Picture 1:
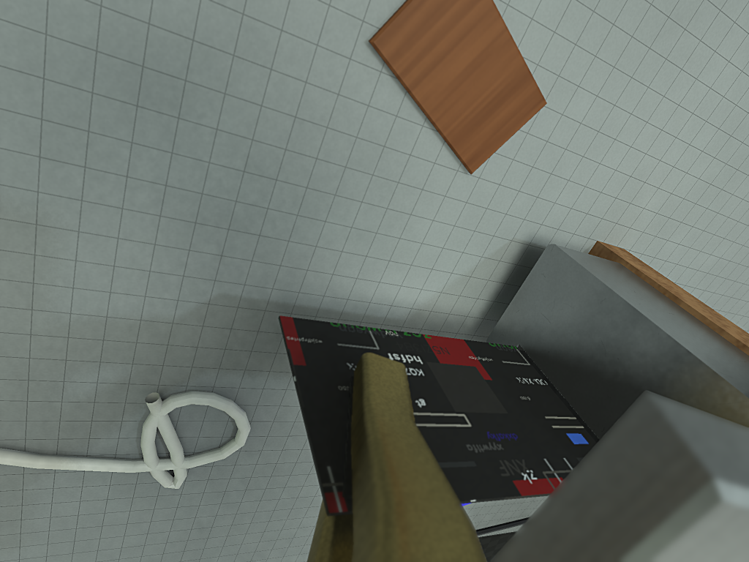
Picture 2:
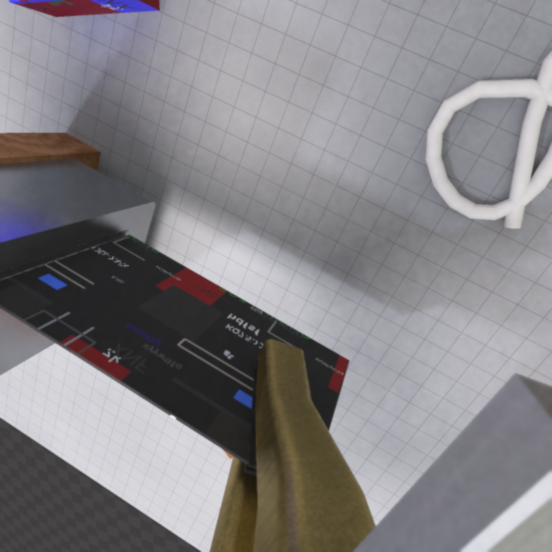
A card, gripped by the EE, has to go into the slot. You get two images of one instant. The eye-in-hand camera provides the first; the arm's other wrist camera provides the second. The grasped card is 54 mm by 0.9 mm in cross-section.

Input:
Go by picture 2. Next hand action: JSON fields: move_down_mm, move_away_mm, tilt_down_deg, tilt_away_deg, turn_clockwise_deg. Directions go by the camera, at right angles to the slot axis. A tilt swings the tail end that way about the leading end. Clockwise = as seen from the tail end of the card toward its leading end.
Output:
{"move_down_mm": -0.1, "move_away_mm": -0.3, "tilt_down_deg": 0, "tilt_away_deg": 0, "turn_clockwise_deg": 0}
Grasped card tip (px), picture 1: [565, 406]
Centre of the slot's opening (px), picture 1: [567, 407]
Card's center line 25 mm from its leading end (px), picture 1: [505, 404]
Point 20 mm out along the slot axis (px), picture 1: [520, 406]
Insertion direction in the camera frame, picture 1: [0.87, 0.16, 0.47]
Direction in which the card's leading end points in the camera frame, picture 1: [0.87, 0.16, 0.47]
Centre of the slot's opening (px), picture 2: [64, 254]
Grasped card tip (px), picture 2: [67, 257]
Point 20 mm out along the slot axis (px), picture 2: [121, 288]
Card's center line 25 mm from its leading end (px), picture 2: [139, 299]
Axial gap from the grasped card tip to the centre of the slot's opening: 1 mm
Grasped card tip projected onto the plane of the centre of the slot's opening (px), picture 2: [64, 255]
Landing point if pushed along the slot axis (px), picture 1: [567, 406]
